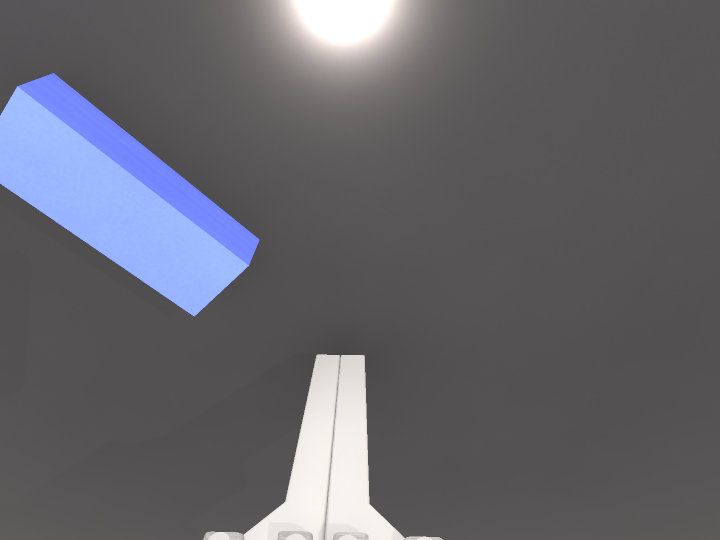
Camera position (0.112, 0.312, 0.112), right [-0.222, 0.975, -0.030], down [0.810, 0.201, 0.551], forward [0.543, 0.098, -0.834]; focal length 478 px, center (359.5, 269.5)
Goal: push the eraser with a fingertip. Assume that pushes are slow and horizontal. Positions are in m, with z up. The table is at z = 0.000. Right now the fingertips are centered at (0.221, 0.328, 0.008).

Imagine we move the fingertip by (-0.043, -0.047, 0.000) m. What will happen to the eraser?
It slides, and turns counterclockwise by about 15° (seen from above).
